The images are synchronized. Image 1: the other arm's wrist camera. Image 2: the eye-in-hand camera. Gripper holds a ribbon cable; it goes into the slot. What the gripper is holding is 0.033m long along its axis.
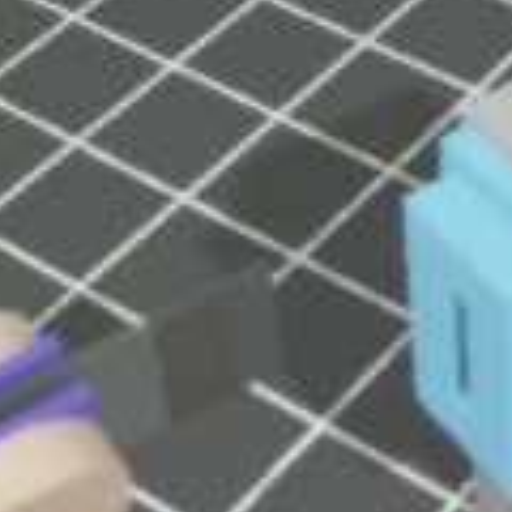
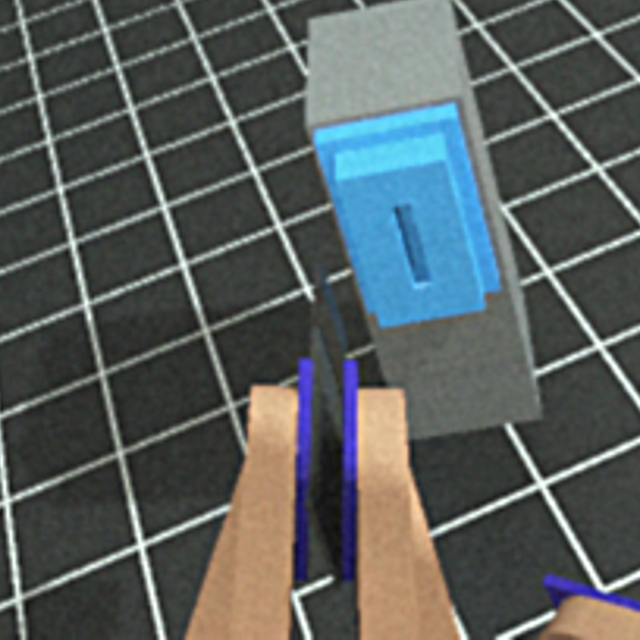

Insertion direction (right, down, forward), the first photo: [0.80, -0.42, 0.44]
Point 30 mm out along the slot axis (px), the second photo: (424, 448)
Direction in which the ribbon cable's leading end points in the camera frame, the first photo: [0.80, -0.40, 0.45]

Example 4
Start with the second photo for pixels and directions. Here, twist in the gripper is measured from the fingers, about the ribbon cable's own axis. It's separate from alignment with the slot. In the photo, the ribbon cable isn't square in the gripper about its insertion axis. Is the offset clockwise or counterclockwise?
Counterclockwise

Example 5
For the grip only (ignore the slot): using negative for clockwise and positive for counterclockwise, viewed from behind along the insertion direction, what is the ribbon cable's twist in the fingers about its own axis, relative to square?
15.1°
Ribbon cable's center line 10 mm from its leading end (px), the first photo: (159, 373)

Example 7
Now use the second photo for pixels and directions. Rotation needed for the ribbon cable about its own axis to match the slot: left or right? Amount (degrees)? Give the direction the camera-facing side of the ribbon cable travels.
Right, 0.2 deg
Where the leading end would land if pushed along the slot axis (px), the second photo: (331, 234)
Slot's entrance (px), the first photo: (459, 352)
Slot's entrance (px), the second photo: (412, 246)
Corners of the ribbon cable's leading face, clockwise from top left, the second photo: (312, 262), (322, 261), (347, 338), (338, 339)
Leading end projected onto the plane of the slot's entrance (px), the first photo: (391, 252)
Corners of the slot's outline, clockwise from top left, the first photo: (449, 292), (464, 306), (468, 410), (454, 395)

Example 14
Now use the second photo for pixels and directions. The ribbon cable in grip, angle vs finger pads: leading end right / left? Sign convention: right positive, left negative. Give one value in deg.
0.6

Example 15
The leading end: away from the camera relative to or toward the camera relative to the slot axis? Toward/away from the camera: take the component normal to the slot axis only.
Toward

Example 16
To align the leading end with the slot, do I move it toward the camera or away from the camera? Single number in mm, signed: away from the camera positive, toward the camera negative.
2.1
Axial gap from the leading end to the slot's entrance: 11.1 mm
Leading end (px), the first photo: (273, 315)
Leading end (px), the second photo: (330, 301)
